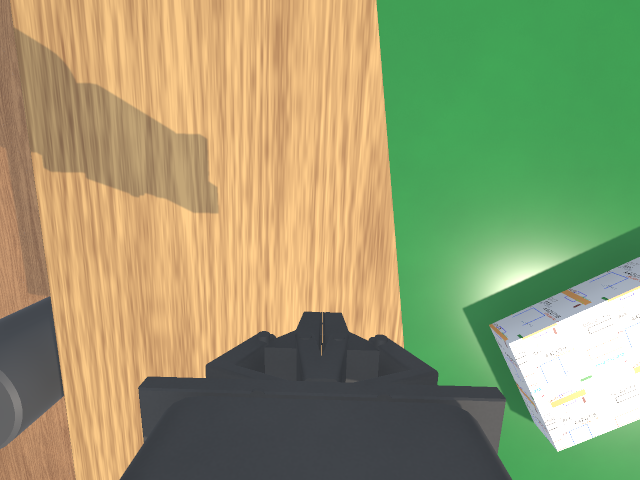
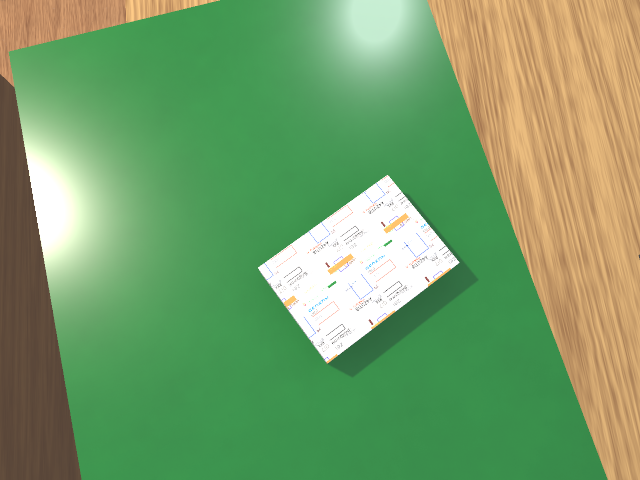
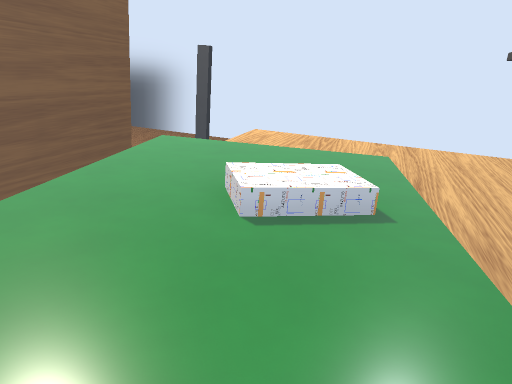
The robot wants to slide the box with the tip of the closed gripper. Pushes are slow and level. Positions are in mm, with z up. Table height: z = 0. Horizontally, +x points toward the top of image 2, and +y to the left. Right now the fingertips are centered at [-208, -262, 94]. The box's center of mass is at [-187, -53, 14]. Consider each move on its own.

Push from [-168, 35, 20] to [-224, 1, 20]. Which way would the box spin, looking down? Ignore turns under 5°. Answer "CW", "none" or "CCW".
CCW

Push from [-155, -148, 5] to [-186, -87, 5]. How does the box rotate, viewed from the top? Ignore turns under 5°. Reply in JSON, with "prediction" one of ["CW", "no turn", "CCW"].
{"prediction": "CW"}

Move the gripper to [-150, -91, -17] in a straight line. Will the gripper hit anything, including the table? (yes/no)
yes

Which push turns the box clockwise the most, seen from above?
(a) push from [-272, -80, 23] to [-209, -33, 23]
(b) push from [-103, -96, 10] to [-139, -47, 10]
(a)

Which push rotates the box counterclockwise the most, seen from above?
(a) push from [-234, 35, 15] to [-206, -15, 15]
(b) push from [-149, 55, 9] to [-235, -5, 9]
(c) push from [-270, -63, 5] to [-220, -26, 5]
(b)

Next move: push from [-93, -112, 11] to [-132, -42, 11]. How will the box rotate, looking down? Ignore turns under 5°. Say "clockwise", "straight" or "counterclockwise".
counterclockwise

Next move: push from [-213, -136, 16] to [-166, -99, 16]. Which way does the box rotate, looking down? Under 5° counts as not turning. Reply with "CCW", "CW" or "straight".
CCW

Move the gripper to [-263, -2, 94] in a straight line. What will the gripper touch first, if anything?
Nothing

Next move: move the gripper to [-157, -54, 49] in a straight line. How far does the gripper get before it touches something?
All the way
